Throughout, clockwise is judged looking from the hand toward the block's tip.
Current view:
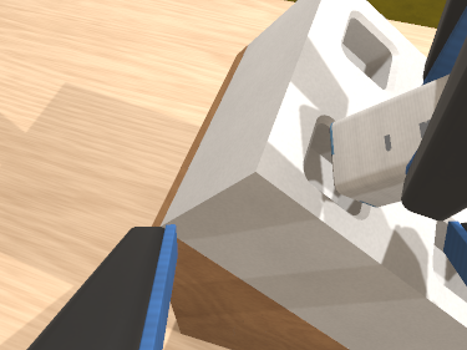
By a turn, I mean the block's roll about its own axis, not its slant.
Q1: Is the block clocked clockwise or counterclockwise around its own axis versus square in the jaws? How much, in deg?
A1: Counterclockwise, 23°
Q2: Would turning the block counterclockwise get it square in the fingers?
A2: No
